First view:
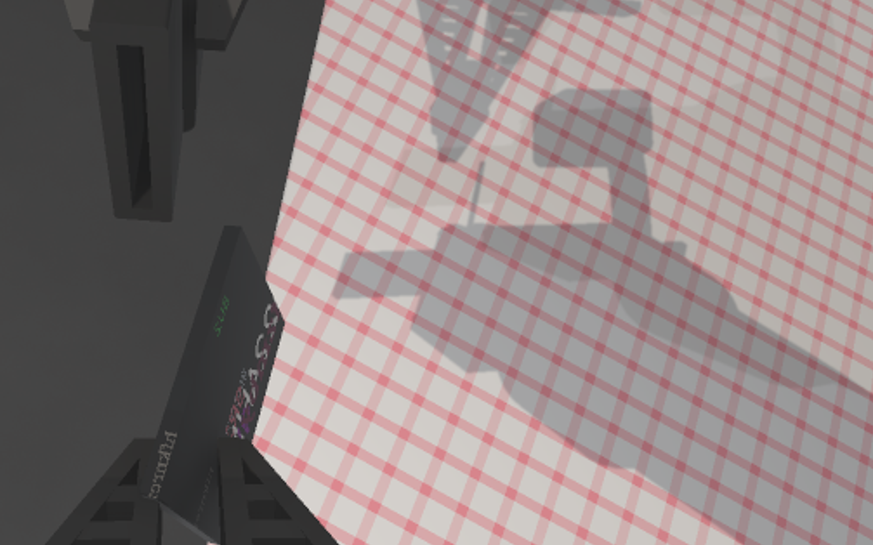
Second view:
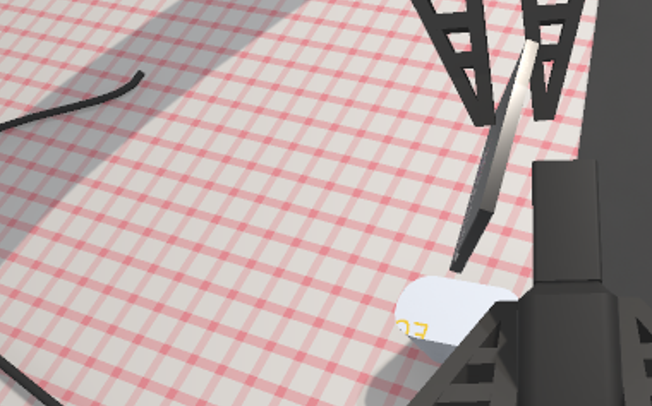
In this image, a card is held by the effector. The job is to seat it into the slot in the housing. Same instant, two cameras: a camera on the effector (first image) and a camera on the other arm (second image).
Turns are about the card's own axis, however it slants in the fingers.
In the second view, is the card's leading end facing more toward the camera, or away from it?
toward
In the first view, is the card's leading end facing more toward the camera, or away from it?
away
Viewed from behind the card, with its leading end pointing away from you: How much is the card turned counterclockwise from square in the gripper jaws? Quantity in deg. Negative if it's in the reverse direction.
19
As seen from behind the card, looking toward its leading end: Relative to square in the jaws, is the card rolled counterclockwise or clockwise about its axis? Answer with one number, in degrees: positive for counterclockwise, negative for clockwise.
19
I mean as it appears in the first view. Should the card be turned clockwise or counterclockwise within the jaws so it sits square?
clockwise
